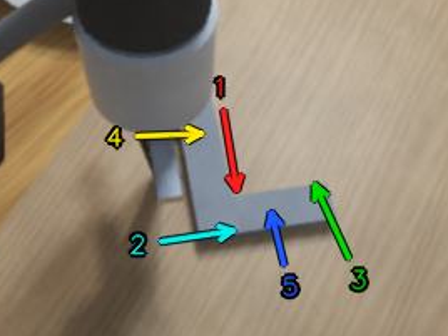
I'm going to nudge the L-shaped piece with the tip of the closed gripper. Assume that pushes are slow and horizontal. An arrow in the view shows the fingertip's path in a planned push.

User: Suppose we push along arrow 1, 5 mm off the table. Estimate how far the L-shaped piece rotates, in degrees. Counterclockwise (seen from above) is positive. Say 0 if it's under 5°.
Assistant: 0
